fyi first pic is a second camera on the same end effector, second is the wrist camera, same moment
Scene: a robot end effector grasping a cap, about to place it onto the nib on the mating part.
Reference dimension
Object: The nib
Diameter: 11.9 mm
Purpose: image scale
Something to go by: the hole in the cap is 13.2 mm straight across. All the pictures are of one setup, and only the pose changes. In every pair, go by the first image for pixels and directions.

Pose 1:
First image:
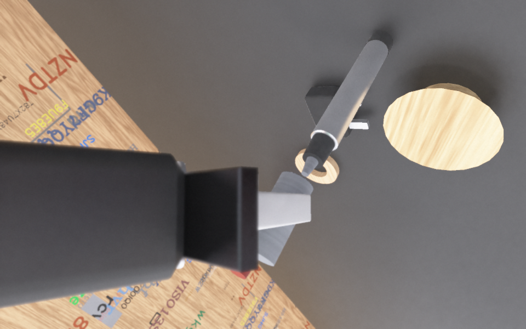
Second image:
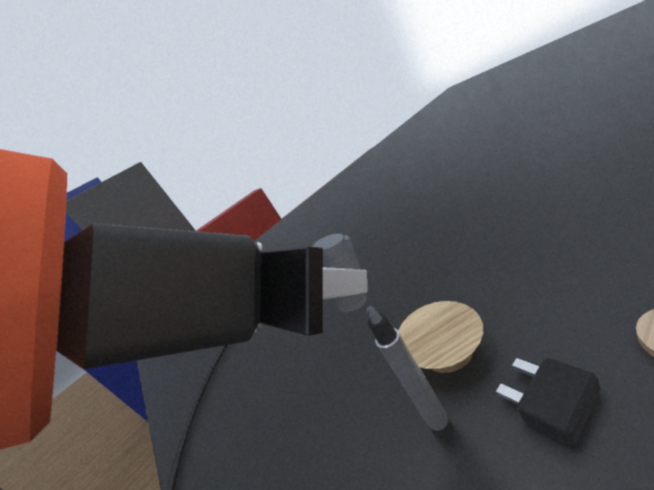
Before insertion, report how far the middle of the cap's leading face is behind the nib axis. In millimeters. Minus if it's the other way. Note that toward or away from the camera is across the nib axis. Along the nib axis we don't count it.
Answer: -6
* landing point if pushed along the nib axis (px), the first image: [305, 166]

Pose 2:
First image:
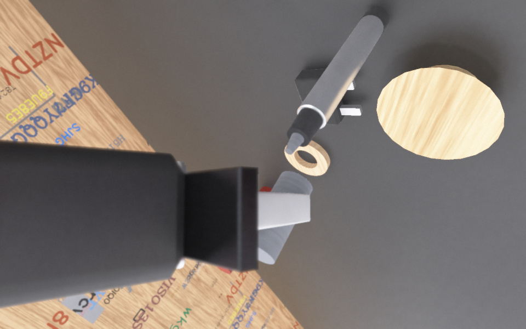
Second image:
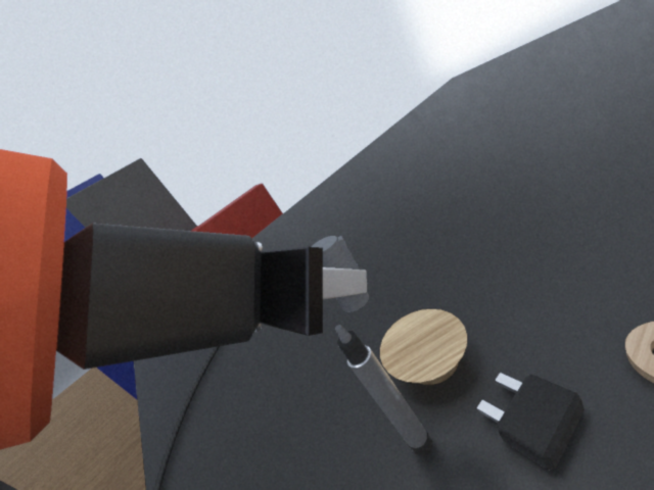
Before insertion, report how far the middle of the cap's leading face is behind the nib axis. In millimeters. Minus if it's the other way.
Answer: 12
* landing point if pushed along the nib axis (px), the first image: [300, 176]

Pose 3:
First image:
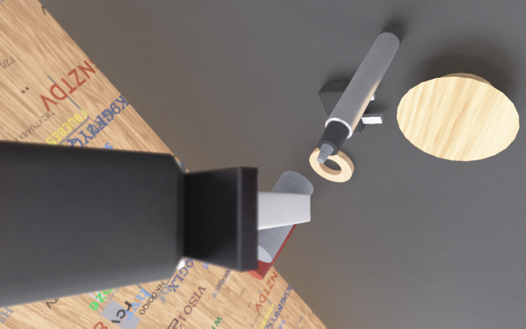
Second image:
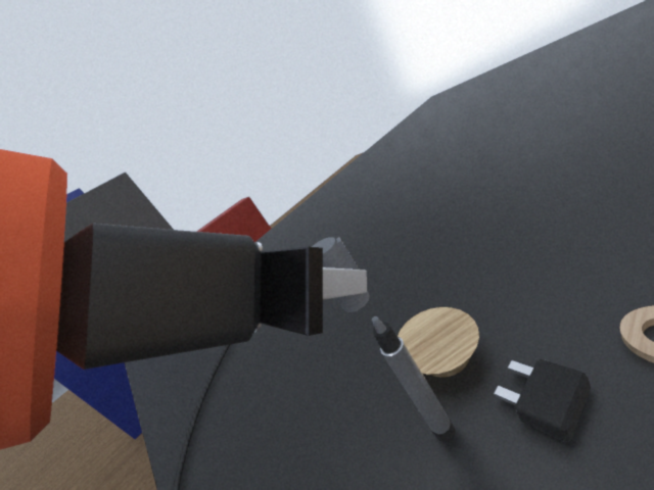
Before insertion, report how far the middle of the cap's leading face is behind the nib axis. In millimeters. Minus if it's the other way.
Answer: -3
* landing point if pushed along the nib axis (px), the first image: [314, 154]

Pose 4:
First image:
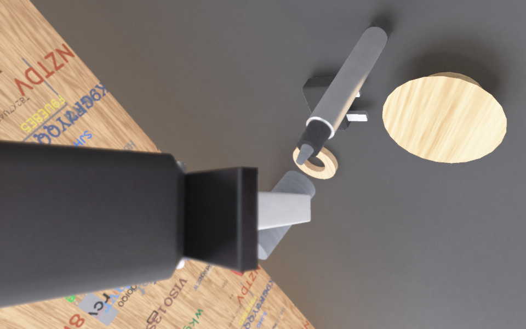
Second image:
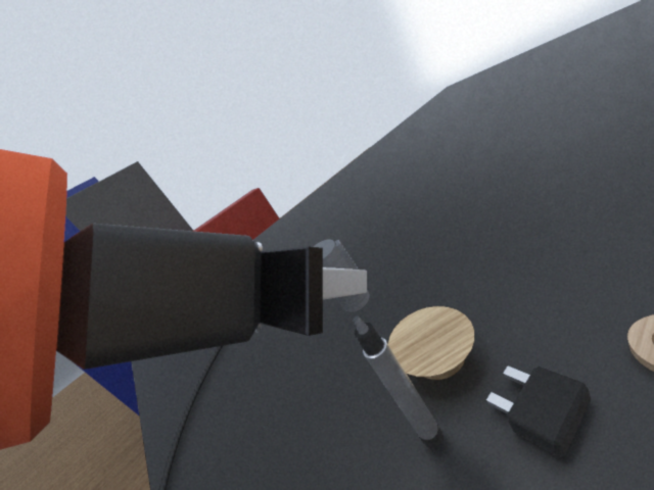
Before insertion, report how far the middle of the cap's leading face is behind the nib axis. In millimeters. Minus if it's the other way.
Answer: 4
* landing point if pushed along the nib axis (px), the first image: [306, 172]

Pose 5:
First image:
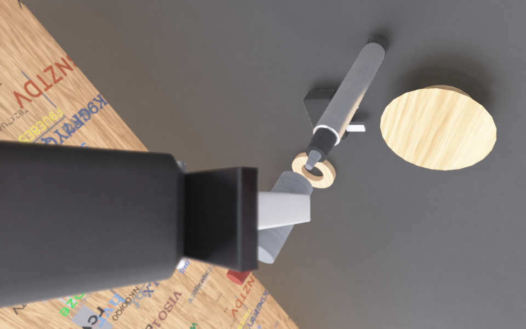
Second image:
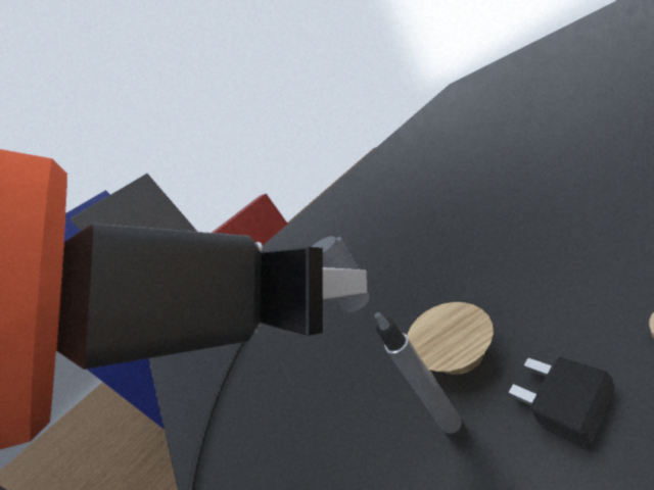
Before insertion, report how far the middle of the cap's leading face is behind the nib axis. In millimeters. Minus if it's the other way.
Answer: -5
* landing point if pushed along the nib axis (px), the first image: [309, 160]

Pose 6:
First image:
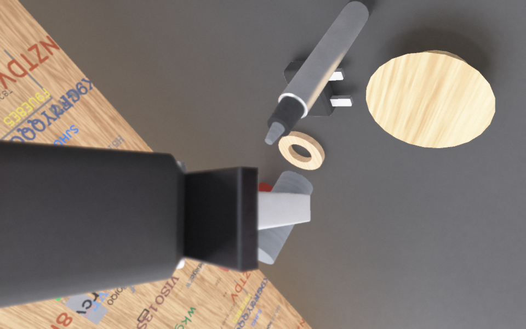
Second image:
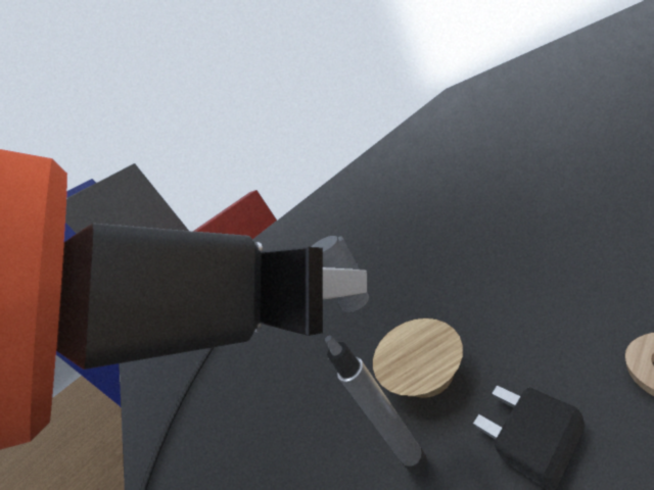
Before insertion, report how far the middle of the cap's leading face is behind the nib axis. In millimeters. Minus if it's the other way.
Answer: 14
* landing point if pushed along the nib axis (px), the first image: [297, 181]
